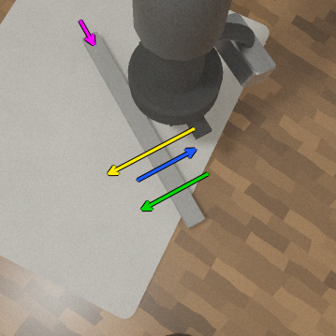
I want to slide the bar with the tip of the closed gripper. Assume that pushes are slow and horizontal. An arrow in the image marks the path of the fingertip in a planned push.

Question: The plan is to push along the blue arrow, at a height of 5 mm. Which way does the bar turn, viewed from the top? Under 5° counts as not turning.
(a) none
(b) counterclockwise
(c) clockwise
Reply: b
